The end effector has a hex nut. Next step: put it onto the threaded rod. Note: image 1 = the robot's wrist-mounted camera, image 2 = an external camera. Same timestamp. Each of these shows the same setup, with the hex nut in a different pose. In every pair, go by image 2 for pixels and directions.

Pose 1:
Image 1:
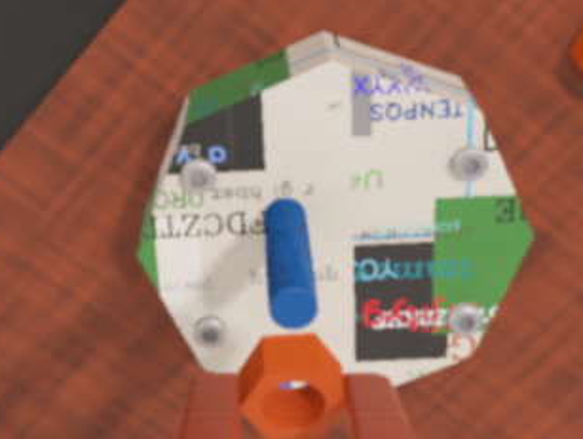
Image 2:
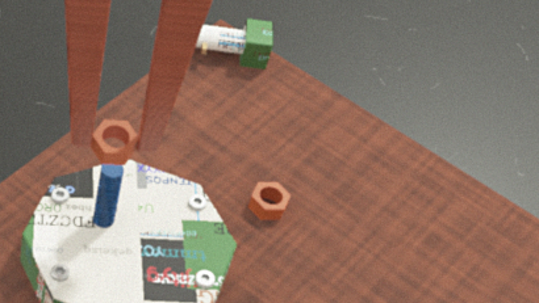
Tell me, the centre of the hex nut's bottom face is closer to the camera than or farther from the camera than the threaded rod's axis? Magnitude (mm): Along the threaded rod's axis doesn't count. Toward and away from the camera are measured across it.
1.3 mm closer

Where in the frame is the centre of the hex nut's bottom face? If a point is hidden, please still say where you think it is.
(113, 148)

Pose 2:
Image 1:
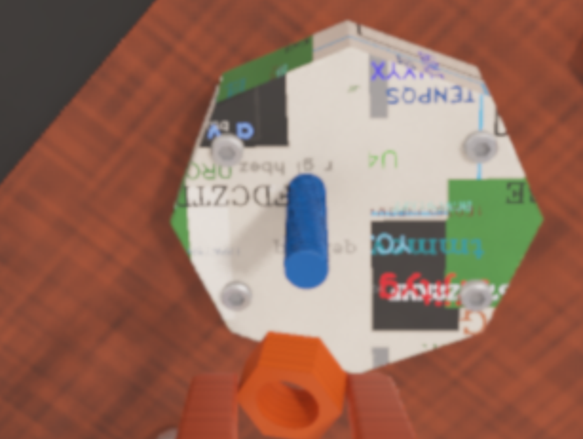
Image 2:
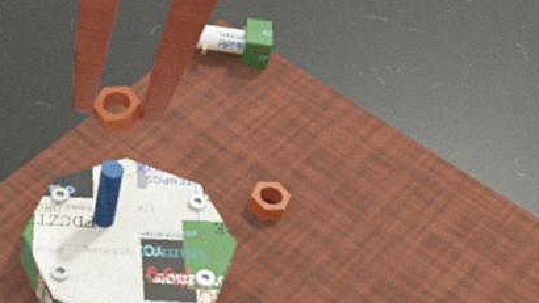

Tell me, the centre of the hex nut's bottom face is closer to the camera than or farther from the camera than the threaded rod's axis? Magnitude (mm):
0.5 mm farther

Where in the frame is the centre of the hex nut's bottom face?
(117, 116)

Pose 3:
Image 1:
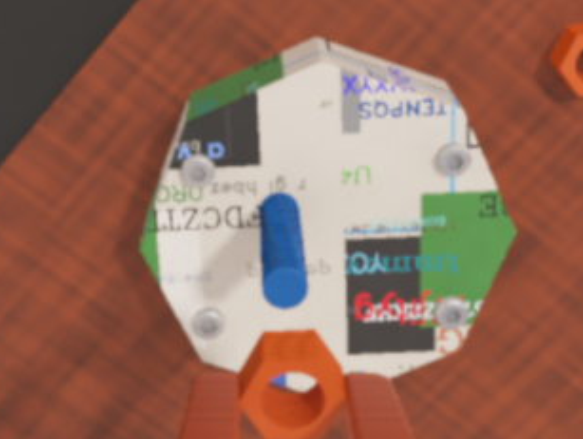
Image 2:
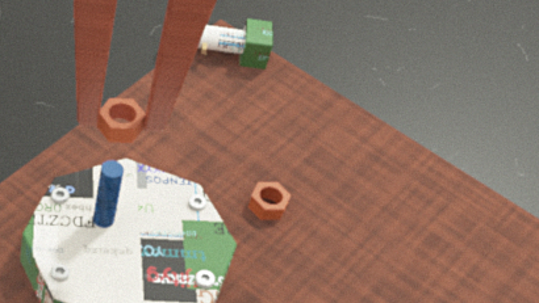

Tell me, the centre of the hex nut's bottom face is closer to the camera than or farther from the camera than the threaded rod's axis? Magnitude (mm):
0.0 mm

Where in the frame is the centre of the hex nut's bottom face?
(119, 128)

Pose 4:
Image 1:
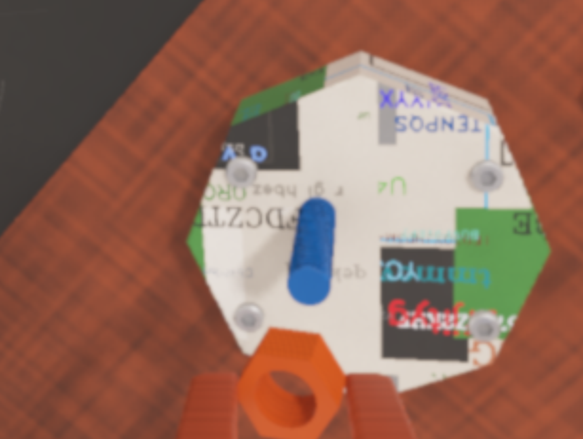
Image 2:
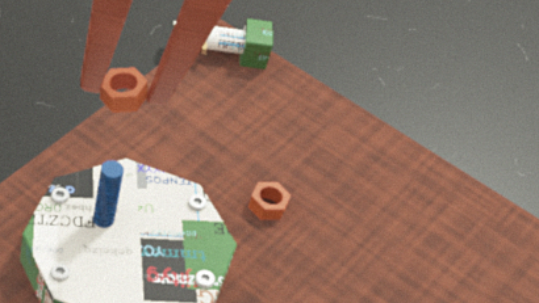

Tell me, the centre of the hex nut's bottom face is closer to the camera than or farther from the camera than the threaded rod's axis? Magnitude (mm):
4.6 mm farther

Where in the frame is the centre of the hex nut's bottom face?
(124, 98)

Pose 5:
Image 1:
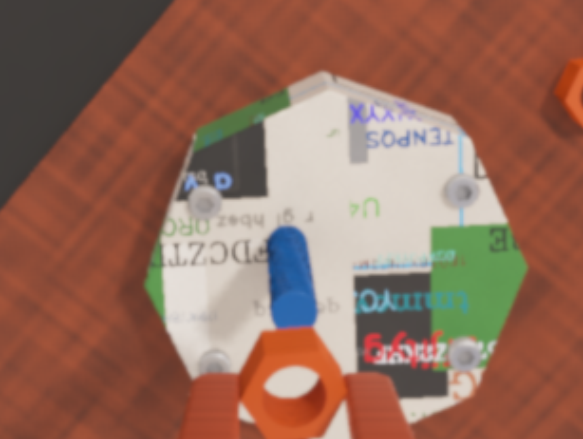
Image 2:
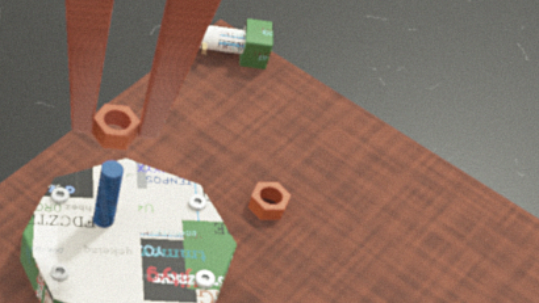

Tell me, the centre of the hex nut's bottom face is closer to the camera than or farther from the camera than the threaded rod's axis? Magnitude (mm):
0.0 mm

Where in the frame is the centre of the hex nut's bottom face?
(113, 134)

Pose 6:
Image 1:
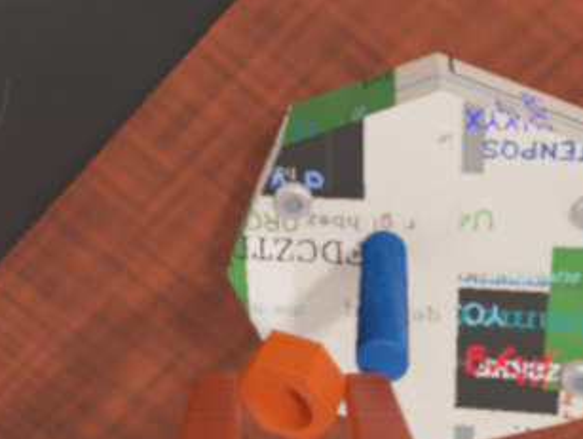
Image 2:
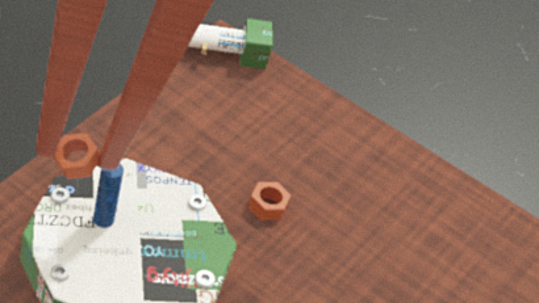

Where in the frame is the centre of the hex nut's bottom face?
(78, 161)
